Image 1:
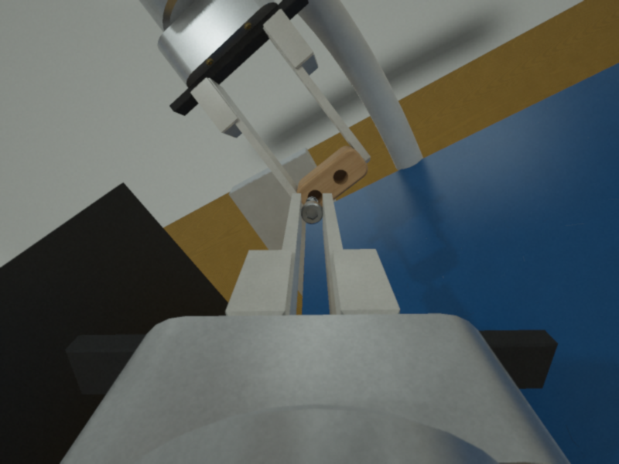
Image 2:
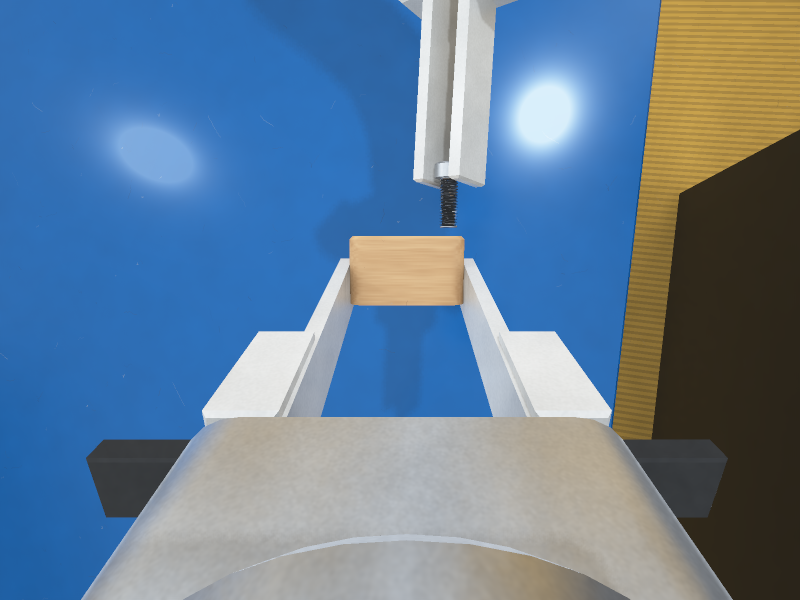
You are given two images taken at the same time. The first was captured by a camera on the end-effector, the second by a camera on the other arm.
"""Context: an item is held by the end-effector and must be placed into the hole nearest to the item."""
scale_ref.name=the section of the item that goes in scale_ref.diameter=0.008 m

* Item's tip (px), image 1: (311,202)
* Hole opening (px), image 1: (315,197)
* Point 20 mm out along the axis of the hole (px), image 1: (315,204)
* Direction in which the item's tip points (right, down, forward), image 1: [-0.01, -0.29, 0.96]
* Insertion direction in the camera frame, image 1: [-0.01, -0.29, 0.96]
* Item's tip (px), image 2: (448,227)
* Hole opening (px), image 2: (440,235)
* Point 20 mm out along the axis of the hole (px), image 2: (441,188)
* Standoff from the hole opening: 3.6 mm
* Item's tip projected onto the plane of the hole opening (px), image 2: (448,235)
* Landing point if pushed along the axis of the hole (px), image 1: (311,201)

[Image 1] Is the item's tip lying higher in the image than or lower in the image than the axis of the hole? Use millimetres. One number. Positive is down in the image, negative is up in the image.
2.8

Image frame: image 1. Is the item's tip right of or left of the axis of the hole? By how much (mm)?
2.0 mm left

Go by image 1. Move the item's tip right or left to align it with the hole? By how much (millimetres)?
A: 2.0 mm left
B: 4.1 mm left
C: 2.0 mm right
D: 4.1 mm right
C
